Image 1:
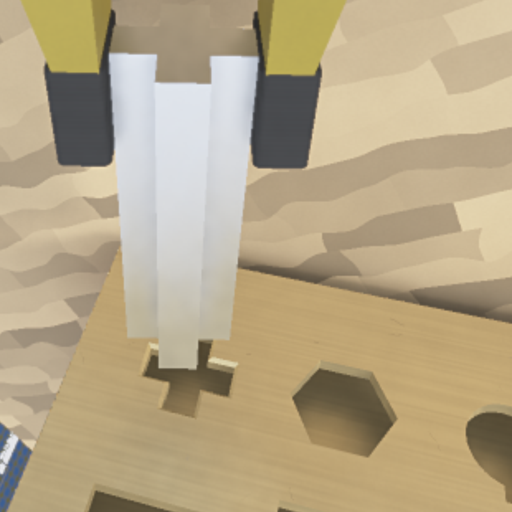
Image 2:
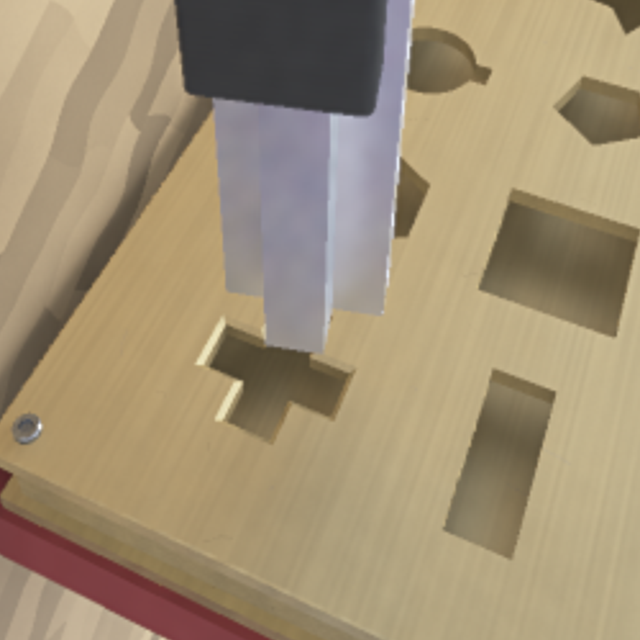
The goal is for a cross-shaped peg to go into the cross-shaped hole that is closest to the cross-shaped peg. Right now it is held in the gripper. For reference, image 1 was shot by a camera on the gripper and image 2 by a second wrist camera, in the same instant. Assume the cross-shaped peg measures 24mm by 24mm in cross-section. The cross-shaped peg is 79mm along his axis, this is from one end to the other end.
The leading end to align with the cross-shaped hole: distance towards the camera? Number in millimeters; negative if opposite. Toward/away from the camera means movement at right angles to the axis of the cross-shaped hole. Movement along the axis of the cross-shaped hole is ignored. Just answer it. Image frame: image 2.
-4
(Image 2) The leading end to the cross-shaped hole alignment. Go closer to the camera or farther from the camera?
farther
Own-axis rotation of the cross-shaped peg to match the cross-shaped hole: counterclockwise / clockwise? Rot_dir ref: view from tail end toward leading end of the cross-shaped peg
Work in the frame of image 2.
clockwise
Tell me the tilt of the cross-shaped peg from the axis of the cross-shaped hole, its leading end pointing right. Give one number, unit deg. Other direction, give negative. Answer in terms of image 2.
0
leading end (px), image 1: [178, 322]
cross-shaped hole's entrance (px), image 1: [188, 369]
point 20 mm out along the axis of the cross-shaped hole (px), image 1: [189, 326]
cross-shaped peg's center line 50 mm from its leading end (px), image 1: [181, 170]
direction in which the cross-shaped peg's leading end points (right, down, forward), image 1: [-0.01, 0.77, 0.64]
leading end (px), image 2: [308, 280]
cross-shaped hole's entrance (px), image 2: [276, 366]
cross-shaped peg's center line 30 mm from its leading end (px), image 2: [310, 147]
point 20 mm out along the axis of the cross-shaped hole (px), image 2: [274, 299]
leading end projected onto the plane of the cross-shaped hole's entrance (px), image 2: [308, 385]
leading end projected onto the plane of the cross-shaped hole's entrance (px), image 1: [178, 390]
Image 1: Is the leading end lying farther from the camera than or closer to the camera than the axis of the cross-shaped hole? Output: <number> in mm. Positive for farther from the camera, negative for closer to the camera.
-6
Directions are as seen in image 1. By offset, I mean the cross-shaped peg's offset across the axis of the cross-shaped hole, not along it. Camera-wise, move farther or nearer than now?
Farther
